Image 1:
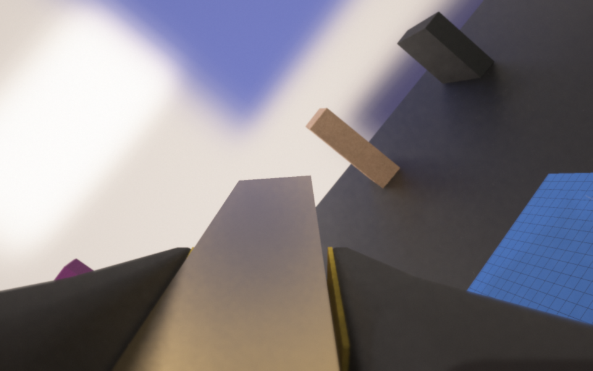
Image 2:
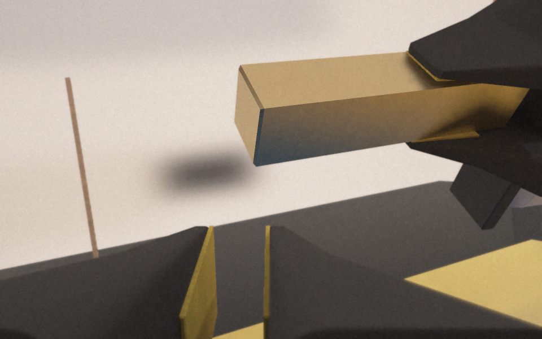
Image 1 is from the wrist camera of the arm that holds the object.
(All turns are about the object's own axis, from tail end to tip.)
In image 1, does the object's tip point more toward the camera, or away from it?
Away

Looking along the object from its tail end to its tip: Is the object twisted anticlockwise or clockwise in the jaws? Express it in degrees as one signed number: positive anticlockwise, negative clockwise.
4
